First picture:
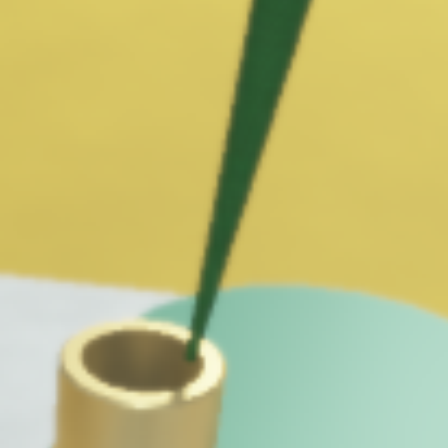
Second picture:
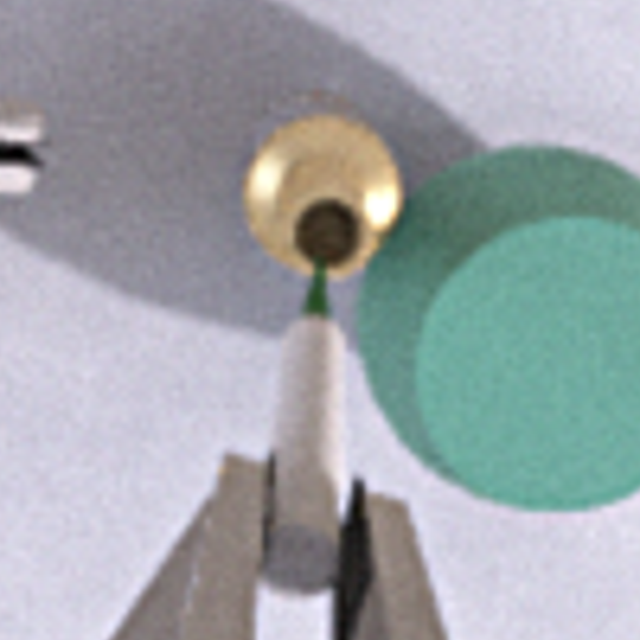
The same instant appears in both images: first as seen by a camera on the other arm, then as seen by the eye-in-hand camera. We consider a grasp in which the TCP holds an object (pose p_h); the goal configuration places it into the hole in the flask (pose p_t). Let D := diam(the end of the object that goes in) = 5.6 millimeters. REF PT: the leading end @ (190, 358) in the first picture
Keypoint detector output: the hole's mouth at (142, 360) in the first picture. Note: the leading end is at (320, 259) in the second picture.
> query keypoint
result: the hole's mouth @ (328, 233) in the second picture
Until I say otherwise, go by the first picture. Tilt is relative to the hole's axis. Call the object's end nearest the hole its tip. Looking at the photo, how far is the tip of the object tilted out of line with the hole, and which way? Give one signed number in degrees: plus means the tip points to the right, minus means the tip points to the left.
-7°
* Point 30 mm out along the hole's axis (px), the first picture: (172, 40)
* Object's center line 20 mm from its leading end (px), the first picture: (240, 160)
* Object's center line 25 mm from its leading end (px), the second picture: (316, 307)
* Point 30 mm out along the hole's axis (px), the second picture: (333, 266)
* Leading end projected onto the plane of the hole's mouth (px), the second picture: (320, 258)
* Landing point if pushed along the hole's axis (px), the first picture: (189, 367)

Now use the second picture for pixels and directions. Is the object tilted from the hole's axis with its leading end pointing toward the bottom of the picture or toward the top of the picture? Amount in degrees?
6° up
